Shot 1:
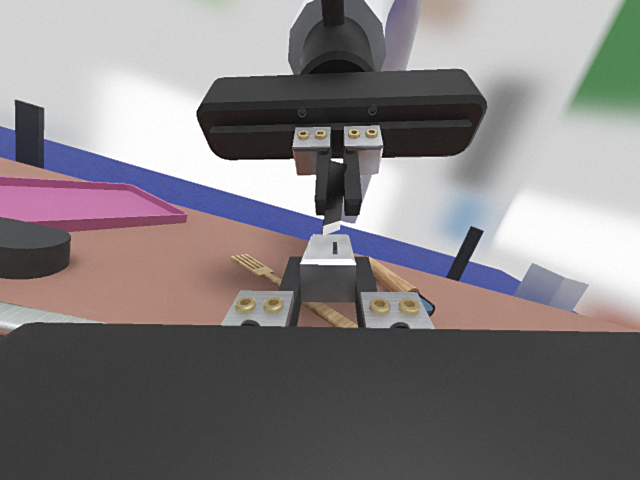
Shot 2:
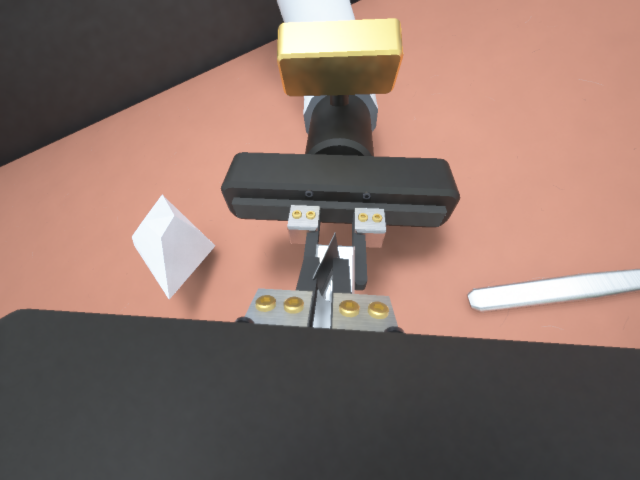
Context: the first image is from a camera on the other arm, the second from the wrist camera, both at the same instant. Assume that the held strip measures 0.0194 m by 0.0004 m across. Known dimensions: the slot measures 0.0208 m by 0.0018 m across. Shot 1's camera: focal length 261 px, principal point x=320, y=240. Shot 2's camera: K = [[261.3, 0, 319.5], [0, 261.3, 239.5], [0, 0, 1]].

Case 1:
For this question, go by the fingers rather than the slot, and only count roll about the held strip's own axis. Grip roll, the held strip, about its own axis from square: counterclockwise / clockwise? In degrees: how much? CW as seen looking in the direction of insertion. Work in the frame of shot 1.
21° clockwise
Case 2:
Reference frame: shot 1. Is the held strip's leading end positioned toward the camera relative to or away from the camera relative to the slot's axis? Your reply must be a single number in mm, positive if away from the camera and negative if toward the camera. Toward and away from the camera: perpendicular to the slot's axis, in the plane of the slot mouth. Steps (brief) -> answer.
Shot 1: leading end at x=331, y=232, slot at x=335, y=247
Shot 2: leading end at x=331, y=278, slot at x=328, y=279
Let g be the gap along the axis, d the offset away from shot 1's camera, and s the offset to the right in shot 1
s ≈ -1.6 mm
In shot 1 it looks 6.3 mm out along the axis: 0.97 g + 0.25 d = 6.3
In shot 2 it looks 0.1 mm out along the axis: 0.3 g - 0.95 d + 0.03 s = 0.1
Solving: g = 6.0 mm, d = 1.8 mm
Final answer: 1.8
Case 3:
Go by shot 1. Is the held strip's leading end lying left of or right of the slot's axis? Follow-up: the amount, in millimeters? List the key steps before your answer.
Leading end at x=331, y=232, slot at x=335, y=247
Gap along the axis ≈ 6.0 mm
Pushed straight in, it lands at x=331, y=246
Its miss has a component of 3.8 px left
Scale that way ≈ 2.36 px/mm
Offset = 3.8 / 2.36 = 1.6 mm
Final answer: 1.6 mm left
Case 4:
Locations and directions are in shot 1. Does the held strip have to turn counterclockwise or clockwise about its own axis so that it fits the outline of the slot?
counterclockwise
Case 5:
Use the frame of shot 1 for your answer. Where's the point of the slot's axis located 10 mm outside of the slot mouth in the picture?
x=335, y=223
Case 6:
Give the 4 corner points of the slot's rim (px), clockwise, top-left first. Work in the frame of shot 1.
x=333, y=241, x=337, y=241, x=337, y=254, x=332, y=254
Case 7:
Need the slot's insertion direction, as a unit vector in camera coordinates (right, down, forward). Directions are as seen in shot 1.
[0.01, 0.97, 0.23]
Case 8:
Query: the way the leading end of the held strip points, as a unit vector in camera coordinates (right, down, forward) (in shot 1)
[-0.10, 0.97, 0.23]
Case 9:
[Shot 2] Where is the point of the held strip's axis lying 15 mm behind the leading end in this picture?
x=328, y=267
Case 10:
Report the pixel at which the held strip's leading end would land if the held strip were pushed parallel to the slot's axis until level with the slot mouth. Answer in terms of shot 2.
x=331, y=282
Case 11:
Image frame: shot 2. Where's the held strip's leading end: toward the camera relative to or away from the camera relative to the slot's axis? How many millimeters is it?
1.8 mm toward
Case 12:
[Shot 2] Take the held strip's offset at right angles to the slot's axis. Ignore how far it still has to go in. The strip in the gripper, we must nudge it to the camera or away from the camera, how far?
Away from the camera, 1.8 mm.
